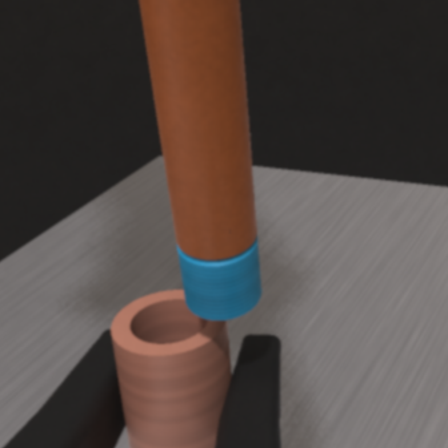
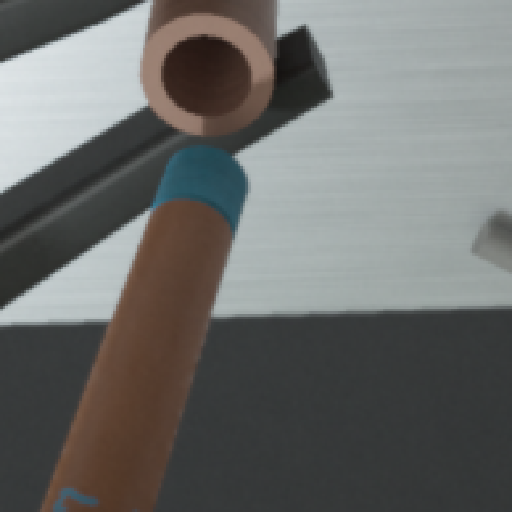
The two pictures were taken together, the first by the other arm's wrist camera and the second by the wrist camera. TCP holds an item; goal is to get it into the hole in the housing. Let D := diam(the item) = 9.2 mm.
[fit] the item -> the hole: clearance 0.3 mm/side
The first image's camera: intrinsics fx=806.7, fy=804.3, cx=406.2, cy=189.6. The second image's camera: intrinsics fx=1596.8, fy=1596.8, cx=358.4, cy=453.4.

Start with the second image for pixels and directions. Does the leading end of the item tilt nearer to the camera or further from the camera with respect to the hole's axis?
nearer
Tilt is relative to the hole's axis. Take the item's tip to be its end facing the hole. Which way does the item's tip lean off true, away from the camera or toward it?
Toward
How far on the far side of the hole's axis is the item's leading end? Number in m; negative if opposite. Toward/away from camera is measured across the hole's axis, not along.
0.009
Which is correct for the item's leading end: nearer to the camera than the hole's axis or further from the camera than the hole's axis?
further
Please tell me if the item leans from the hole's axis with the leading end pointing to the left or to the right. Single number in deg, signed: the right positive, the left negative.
7
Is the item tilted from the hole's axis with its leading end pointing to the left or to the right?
right
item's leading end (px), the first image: (224, 299)
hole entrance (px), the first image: (169, 320)
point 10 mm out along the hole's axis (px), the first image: (162, 254)
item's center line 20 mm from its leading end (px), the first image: (208, 165)
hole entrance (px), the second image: (206, 76)
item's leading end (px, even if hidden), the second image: (209, 175)
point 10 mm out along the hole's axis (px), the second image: (200, 124)
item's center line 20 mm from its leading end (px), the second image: (169, 294)
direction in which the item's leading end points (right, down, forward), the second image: [0.13, -0.71, 0.69]
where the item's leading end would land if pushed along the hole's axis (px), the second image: (212, 147)
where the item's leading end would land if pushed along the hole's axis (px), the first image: (227, 337)
